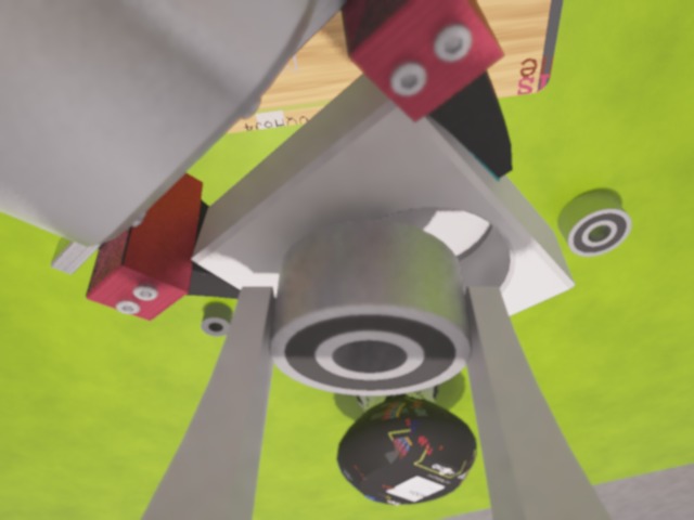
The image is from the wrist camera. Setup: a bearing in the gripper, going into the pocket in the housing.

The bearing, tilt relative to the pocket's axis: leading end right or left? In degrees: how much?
1.0 deg right

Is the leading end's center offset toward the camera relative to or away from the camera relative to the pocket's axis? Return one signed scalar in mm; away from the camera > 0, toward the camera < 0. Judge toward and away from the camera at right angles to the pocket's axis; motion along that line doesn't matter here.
-6.3

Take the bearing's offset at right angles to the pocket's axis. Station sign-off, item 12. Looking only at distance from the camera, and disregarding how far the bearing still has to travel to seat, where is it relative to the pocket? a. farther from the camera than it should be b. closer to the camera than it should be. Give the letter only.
b

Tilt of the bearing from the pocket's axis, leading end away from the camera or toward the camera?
toward

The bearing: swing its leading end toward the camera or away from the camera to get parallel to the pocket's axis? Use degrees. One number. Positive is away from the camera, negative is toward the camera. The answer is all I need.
6.6
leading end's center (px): (369, 279)
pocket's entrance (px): (423, 275)
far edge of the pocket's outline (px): (424, 325)
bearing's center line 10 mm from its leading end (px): (369, 317)
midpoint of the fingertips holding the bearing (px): (369, 303)
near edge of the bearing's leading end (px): (360, 220)
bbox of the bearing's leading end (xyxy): [279, 220, 460, 324]
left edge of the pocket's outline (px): (340, 280)
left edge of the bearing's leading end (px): (281, 284)
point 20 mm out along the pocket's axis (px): (432, 343)
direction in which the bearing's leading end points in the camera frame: [0.02, -0.80, 0.60]
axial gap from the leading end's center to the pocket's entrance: 6.0 mm
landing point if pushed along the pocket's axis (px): (368, 261)
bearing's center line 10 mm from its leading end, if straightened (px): (369, 314)
